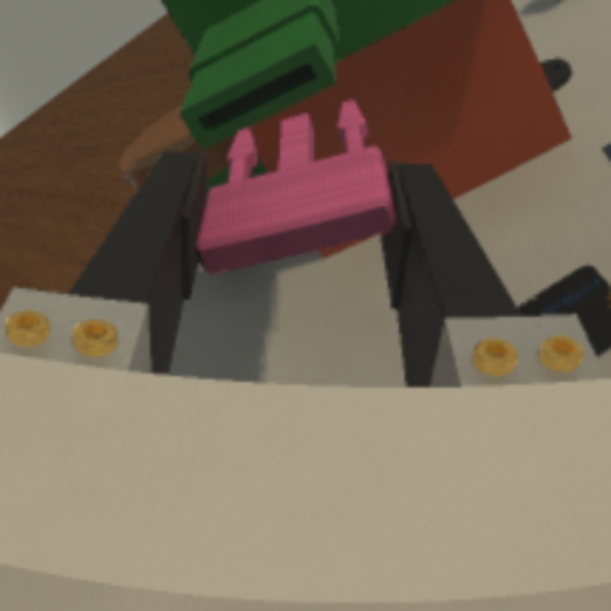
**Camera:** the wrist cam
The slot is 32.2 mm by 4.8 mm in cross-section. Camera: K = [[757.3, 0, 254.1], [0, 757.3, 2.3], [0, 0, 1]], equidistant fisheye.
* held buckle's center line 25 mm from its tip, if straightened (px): (296, 173)
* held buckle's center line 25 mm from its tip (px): (296, 173)
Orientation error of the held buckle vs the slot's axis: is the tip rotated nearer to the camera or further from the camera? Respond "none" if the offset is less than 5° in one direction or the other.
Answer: none
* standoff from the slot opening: 13 mm
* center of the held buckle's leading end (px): (297, 123)
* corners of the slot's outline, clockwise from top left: (196, 118), (309, 61), (318, 77), (206, 133)
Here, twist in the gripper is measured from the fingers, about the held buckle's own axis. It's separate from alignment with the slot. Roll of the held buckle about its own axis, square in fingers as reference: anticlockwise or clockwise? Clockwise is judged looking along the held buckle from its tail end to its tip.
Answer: anticlockwise
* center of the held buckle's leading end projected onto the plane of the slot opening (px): (298, 101)
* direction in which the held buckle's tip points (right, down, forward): [0.06, -0.26, 0.96]
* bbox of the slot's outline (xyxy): [196, 61, 318, 133]
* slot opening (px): (256, 98)
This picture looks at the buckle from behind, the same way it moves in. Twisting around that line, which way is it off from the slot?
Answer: Clockwise.
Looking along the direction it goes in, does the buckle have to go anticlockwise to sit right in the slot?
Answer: Yes
